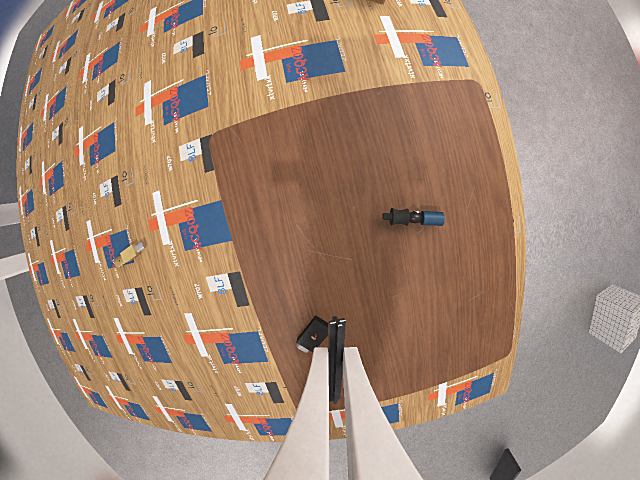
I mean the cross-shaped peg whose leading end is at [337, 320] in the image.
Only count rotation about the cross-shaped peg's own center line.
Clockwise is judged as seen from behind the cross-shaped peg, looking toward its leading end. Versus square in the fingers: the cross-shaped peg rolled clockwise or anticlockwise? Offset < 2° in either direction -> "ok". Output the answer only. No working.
Clockwise

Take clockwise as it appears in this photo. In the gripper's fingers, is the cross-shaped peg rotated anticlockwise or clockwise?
Anticlockwise

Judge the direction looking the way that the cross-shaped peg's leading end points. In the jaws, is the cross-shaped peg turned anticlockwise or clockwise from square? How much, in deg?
19° clockwise
